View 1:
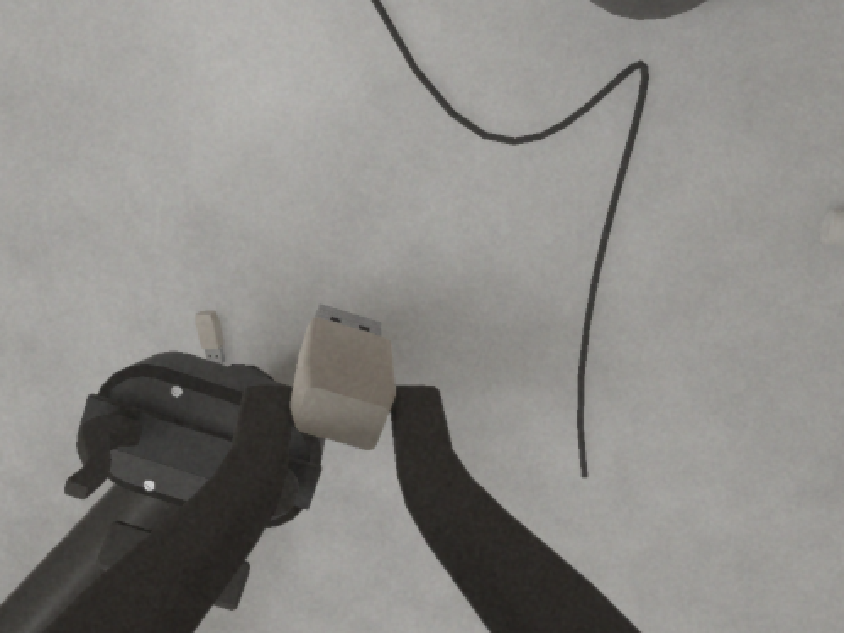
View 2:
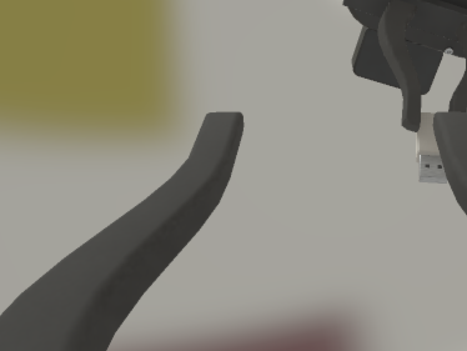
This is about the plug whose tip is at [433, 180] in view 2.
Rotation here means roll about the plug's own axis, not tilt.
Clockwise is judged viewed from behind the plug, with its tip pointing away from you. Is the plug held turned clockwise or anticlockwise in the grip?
Clockwise
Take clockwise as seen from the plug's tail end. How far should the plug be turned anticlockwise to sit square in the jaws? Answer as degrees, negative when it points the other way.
17
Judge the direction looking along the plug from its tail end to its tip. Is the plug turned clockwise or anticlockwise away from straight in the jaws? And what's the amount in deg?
Clockwise, 17 deg
